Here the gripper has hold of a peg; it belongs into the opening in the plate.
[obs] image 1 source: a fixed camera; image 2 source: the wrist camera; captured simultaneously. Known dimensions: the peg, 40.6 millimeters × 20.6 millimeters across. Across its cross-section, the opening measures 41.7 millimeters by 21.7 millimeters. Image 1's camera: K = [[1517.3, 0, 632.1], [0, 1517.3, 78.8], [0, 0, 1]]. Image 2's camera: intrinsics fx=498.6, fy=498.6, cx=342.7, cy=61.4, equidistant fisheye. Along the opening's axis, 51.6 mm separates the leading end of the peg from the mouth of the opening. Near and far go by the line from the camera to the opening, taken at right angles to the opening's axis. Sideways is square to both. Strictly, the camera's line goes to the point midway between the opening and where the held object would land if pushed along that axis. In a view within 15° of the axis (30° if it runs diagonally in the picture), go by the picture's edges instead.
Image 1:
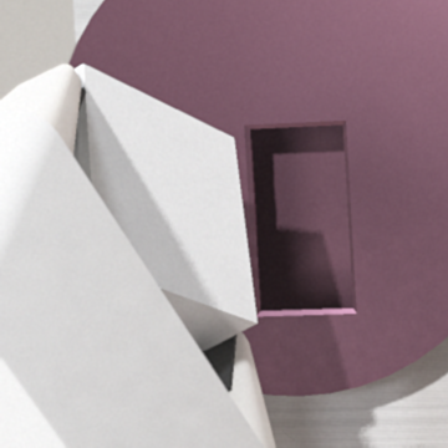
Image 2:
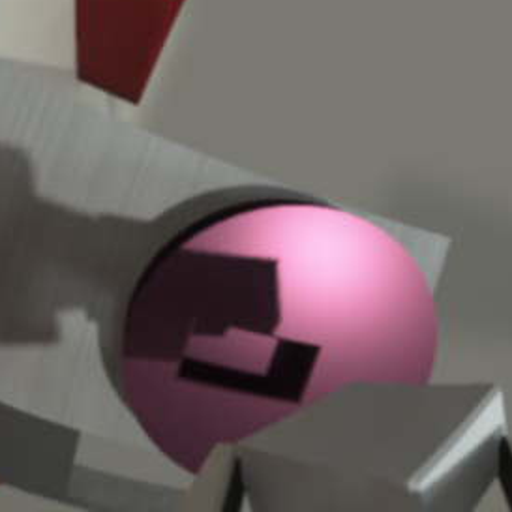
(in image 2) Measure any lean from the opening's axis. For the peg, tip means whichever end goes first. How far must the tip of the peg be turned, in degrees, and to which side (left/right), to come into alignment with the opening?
35 degrees, right
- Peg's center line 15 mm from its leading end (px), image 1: (151, 228)
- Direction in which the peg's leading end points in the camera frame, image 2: [-0.80, 0.30, 0.52]
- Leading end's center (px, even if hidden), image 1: (208, 251)
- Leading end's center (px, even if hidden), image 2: (303, 447)
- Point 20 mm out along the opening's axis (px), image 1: (270, 231)
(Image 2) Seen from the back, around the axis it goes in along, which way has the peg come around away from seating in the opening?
Counterclockwise
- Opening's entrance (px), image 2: (249, 364)
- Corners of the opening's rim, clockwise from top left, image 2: (196, 318), (318, 347), (298, 402), (177, 377)
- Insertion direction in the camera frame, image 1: [0.10, -0.04, 0.99]
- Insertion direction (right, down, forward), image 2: [-0.39, 0.14, 0.91]
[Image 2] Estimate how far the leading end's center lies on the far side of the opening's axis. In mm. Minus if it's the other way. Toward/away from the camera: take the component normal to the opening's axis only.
-0.5
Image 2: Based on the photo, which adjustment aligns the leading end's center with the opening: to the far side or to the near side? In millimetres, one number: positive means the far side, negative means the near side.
0.5
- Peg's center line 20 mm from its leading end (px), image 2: (378, 460)
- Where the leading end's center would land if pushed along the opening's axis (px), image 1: (295, 217)
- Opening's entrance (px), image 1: (300, 219)
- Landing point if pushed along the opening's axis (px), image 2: (251, 361)
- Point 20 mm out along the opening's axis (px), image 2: (265, 392)
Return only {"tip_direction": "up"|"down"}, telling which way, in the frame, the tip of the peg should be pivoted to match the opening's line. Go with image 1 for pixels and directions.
{"tip_direction": "up"}
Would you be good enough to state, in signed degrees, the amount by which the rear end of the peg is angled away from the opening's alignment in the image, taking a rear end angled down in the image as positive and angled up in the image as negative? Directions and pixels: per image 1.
-32°
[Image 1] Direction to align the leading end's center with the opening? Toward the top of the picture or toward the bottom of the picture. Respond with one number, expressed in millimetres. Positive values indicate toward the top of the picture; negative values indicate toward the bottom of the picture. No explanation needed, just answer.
-0.8
